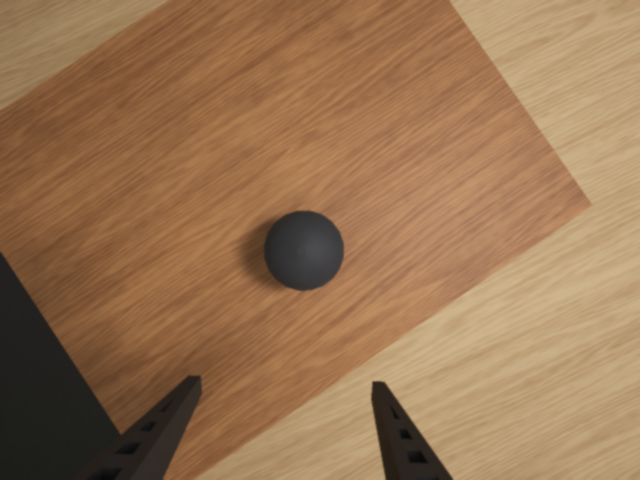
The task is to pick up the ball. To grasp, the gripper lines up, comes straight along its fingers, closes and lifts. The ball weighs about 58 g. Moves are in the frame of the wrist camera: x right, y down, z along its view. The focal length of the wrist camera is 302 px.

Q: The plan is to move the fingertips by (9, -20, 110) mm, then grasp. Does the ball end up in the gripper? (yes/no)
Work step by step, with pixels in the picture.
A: Open fingertips: (272, 285) and (357, 288)
Their height above the table: 22 mm
Way in: clear.
The fingers overlap it by 16 mm from their tips.
They only catch its edge, so the first finger pushes it aside.
Answer: no
